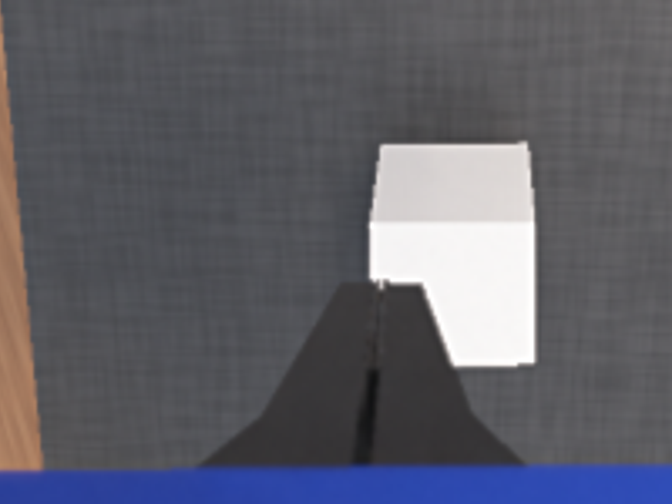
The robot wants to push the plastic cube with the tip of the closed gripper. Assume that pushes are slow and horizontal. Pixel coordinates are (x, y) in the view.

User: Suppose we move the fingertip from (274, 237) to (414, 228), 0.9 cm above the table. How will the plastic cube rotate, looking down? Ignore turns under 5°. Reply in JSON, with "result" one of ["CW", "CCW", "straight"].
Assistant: {"result": "straight"}

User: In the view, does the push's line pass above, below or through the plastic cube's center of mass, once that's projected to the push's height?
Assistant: Through it

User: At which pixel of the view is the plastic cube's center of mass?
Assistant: (454, 249)
